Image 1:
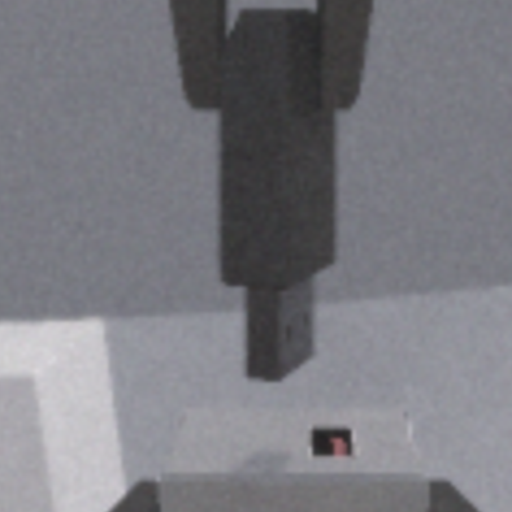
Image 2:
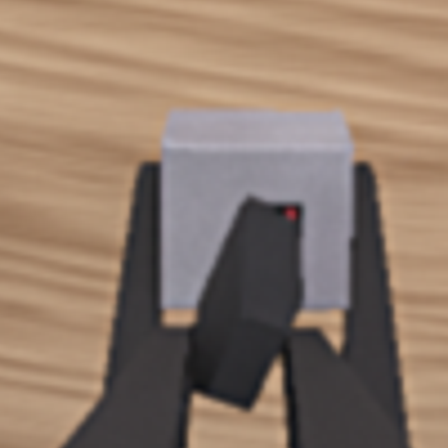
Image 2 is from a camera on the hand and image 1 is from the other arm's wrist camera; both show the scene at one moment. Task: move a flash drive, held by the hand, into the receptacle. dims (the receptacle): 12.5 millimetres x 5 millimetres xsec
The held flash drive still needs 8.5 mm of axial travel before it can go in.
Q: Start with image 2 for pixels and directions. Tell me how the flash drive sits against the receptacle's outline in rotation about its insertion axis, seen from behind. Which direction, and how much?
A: Clockwise, 21 degrees

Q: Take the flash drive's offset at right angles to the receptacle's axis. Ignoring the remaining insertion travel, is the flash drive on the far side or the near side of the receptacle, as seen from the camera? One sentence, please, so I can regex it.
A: It is on the near side.

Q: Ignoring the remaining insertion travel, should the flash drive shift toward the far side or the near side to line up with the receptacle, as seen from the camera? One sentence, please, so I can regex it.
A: It should shift toward the far side.

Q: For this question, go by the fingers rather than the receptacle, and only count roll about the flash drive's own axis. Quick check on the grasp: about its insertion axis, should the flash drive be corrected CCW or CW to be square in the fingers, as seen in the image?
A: CCW

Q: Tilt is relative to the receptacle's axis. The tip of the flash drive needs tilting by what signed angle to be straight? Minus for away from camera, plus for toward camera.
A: -3°

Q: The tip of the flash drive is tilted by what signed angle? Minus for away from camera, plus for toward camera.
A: +3°

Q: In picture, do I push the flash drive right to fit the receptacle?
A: Yes
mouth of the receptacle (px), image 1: [331, 443]
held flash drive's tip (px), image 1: [281, 368]
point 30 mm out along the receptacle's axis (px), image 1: [332, 199]
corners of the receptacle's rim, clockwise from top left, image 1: [310, 428], [350, 428], [355, 458], [311, 459]
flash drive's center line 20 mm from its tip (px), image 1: [280, 209]
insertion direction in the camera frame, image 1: [0.00, 1.00, -0.06]
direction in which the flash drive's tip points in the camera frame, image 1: [0.00, 1.00, -0.01]
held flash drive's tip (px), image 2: [246, 233]
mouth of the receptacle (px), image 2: [284, 240]
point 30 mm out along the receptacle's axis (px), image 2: [292, 310]
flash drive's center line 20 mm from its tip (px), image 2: [246, 285]
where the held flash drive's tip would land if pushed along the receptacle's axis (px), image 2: [246, 216]
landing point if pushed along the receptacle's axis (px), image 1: [281, 433]
